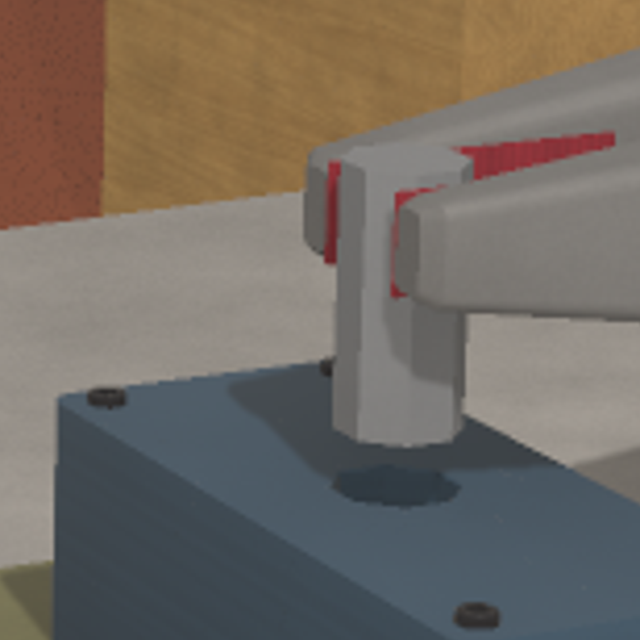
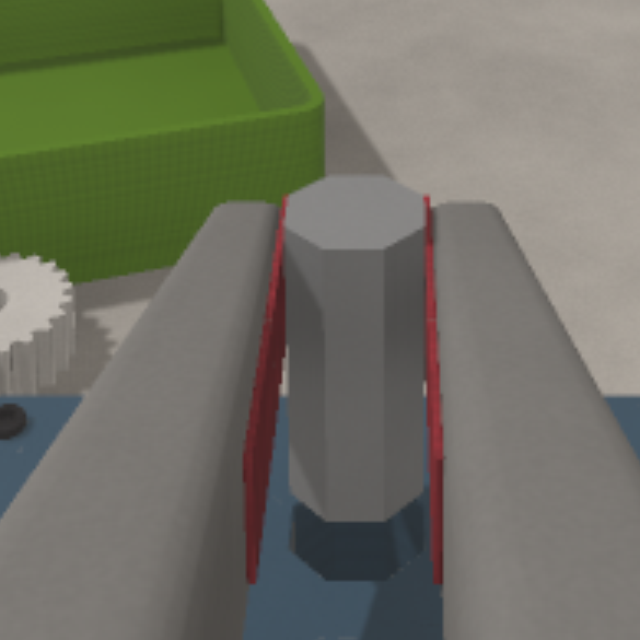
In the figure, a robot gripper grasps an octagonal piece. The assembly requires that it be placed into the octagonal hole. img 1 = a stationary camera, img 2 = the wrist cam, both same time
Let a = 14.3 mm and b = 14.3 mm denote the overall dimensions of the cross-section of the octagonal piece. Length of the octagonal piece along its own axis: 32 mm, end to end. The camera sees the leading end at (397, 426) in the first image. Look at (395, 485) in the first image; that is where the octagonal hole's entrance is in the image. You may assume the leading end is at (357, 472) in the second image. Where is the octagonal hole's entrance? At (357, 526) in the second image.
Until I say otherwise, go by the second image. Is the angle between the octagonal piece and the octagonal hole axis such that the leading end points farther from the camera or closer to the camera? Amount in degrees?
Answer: 0°
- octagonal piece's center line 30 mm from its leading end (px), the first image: (406, 174)
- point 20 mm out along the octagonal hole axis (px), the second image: (356, 369)
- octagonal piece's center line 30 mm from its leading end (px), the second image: (355, 226)
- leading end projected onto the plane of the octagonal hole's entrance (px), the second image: (357, 526)
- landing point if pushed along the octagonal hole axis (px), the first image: (395, 485)
